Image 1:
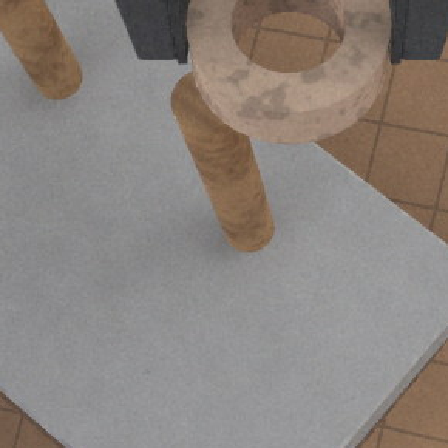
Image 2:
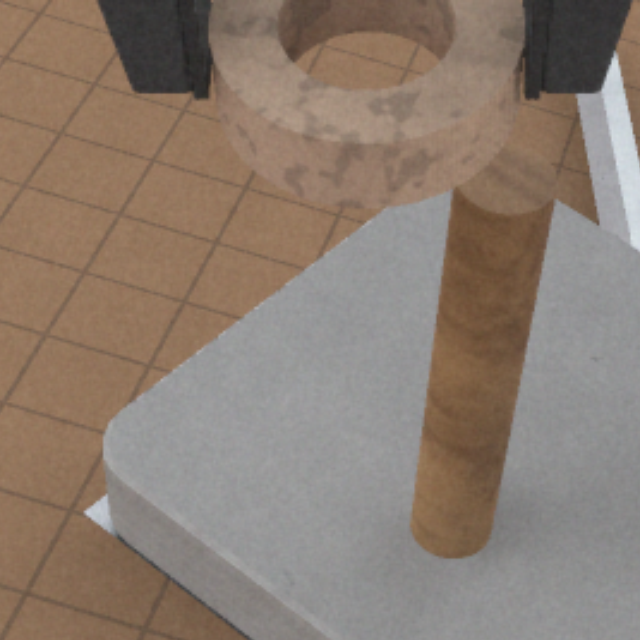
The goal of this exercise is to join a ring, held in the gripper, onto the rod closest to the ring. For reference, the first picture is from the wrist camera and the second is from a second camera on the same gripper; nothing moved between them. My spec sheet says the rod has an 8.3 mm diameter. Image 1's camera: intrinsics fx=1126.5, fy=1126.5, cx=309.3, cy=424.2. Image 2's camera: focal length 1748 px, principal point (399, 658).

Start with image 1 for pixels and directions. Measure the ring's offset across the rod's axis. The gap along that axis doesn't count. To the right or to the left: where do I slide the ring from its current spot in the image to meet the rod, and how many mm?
To the left, 11 mm
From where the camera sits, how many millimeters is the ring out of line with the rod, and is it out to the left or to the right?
11 mm, to the right
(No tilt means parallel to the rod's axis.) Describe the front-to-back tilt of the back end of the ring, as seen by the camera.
Leaning away from the camera
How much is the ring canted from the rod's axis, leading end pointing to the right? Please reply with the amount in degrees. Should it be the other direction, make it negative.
-6
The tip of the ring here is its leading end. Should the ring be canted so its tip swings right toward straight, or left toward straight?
Right
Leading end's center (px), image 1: (289, 59)
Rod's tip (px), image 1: (203, 99)
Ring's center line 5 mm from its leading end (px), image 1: (289, 32)
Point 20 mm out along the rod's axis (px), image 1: (172, 12)
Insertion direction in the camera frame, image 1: [0.07, 0.18, 0.98]
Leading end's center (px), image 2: (368, 94)
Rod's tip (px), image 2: (506, 178)
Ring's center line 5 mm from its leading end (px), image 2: (367, 43)
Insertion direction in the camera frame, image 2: [-0.07, 0.54, 0.84]
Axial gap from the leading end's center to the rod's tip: 8 mm
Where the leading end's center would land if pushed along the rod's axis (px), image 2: (362, 175)
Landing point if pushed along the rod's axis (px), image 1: (295, 91)
